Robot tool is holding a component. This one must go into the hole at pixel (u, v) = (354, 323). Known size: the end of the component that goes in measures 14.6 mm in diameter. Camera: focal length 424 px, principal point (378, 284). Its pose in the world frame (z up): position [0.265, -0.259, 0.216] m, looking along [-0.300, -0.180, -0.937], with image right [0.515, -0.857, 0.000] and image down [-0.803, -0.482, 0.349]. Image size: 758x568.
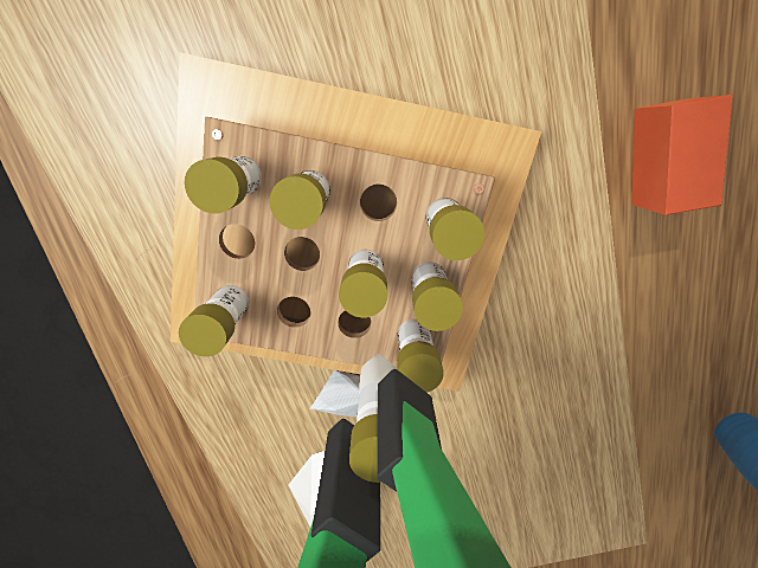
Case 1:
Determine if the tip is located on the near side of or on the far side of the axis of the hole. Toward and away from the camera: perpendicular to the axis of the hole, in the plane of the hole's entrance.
far side
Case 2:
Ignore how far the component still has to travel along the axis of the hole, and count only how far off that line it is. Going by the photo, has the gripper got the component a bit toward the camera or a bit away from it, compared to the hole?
A bit away from the camera, 10 mm.
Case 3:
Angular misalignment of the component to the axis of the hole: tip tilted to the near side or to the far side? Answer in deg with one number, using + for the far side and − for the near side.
0
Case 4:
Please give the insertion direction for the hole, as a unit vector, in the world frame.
[0.00, 0.00, -1.00]
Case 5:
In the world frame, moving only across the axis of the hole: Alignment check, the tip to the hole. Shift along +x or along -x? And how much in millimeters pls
+x, 3 mm
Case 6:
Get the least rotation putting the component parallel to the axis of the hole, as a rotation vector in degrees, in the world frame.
[0, 0, 0]
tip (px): (378, 357)
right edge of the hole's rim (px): (371, 324)
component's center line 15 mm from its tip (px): (378, 376)
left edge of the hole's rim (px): (337, 322)
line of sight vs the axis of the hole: 26°
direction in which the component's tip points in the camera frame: [0.00, -0.35, 0.94]
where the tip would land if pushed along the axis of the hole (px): (378, 343)
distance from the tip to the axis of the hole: 15 mm
